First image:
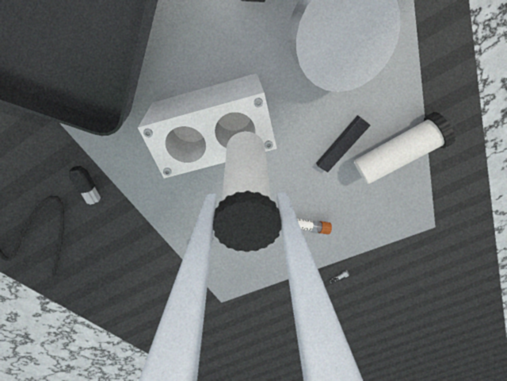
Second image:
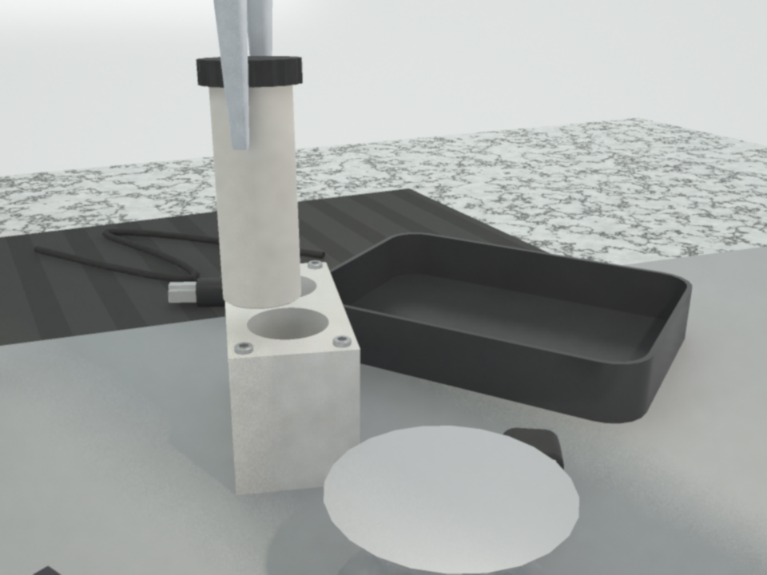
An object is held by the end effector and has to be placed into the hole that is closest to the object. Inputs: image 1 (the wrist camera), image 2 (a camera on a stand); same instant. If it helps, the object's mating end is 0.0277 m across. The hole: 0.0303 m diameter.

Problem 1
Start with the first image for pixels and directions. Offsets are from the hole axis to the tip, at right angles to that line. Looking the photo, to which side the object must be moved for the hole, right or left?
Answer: Left
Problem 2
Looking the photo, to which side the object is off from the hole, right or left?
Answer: Right
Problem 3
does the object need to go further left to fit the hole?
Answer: yes
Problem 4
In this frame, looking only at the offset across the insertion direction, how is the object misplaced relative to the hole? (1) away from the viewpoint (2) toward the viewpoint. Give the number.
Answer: 1
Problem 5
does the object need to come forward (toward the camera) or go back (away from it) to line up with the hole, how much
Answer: forward, 8.2 mm
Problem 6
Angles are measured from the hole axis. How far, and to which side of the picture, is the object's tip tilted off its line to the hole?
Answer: 3° to the right
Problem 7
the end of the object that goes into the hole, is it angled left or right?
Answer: right
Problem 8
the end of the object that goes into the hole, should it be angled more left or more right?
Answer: left
